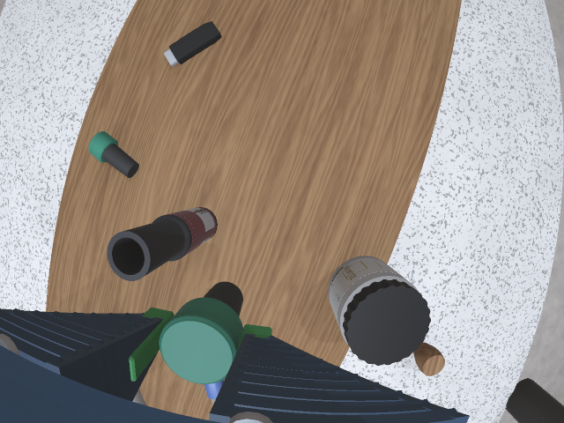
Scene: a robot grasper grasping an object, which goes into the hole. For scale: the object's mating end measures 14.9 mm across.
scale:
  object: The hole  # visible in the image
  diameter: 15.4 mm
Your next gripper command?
Move the object 4.03 cm left and 1.47 cm toward the top of the picture. Then push it straight in.

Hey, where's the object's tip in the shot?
(225, 298)

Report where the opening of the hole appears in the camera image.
(127, 256)

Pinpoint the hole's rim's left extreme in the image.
(112, 255)

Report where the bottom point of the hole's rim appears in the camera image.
(129, 275)

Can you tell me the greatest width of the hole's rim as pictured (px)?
38 px

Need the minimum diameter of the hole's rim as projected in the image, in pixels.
31 px

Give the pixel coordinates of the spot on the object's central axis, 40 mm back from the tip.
(198, 349)

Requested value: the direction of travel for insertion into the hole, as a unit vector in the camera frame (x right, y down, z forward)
[0.01, -0.08, 1.00]

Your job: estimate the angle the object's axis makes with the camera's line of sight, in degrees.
23.2°

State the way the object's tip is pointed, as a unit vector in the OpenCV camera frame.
[0.01, -0.08, 1.00]

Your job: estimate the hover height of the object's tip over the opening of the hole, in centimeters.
0.01 cm

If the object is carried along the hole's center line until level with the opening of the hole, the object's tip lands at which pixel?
(226, 297)

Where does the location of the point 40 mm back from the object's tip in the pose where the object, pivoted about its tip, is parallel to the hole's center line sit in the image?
(198, 349)

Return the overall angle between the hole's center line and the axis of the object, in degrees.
0.0°
